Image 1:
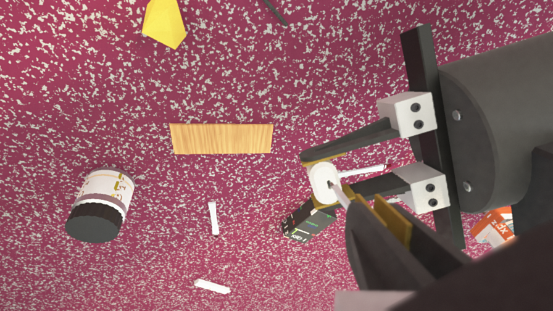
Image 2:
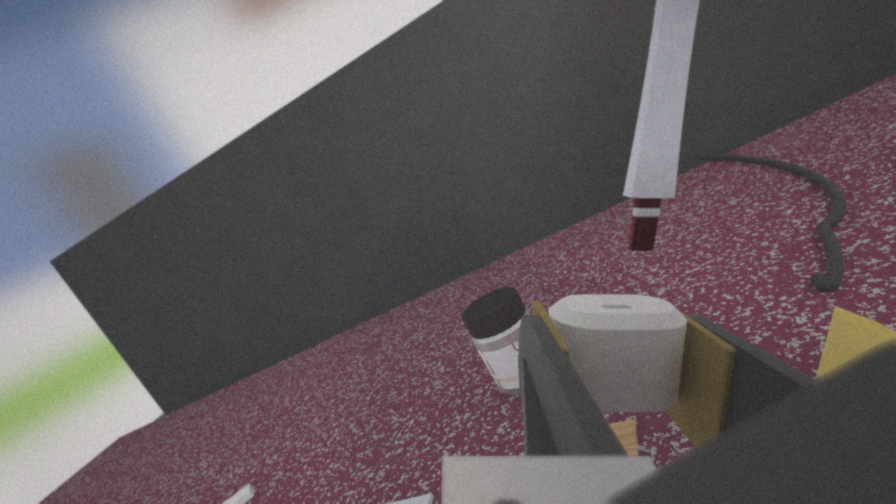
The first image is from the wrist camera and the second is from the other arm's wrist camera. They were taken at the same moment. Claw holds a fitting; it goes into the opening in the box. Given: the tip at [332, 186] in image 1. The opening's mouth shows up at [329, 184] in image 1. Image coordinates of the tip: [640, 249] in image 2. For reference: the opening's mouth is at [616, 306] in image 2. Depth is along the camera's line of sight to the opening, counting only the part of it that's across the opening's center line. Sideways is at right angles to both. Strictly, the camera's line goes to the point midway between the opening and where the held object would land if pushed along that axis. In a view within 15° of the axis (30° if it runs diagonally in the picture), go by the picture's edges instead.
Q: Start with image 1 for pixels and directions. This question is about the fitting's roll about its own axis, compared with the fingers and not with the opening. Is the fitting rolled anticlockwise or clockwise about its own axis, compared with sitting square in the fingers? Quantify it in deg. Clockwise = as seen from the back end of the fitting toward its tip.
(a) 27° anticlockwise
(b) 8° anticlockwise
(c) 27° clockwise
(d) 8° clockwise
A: a
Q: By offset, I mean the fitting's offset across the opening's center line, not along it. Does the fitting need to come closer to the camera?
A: No.
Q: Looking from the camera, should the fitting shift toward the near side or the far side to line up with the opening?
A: Far side
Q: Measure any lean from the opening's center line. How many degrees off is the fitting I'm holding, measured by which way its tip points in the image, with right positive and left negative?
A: -3°
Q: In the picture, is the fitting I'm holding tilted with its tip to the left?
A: Yes
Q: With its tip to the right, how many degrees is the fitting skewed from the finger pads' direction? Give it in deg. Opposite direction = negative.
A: -2
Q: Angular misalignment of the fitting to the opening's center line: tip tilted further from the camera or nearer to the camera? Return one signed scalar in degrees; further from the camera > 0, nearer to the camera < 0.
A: 1
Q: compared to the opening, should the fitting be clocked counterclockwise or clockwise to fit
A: clockwise
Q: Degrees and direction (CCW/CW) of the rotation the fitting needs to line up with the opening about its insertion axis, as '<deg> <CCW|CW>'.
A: 9 CW
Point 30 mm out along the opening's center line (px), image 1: [344, 212]
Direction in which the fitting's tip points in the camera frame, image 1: [-0.04, -0.20, 0.98]
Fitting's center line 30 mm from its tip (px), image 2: [670, 46]
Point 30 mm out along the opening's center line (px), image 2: [631, 117]
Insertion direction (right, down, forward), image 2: [0.00, 0.98, 0.21]
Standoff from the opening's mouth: 9.6 mm
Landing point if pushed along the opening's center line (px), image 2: [635, 307]
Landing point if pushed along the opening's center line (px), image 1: [328, 179]
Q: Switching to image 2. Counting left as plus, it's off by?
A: -2.9 mm
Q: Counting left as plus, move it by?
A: 2.9 mm
